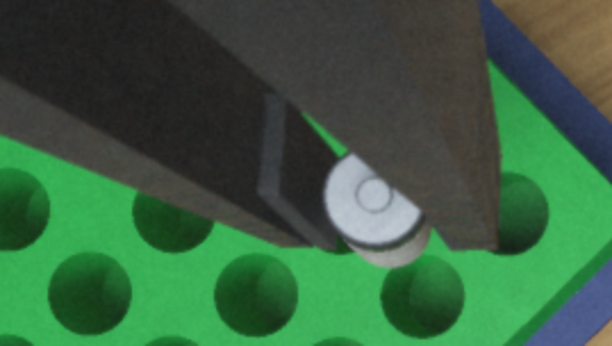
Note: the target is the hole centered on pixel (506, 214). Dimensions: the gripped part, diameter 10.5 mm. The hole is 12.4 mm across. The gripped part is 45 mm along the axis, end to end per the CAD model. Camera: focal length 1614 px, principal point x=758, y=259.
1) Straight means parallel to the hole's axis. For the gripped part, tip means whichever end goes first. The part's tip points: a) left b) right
a

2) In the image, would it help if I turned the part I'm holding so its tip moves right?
Yes

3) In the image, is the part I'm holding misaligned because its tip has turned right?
No

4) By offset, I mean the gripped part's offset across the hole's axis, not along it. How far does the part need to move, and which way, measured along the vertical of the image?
3 mm toward the top

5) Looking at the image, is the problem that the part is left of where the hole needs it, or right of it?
It's left of it.

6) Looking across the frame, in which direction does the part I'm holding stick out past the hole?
To the left.

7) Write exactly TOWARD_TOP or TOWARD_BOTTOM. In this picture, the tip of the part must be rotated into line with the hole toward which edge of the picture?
TOWARD_TOP

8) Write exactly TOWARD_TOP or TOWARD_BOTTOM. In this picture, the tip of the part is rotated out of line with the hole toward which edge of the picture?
TOWARD_BOTTOM

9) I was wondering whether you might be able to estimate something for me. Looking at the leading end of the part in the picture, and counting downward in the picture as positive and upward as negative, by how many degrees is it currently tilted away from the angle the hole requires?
+2°
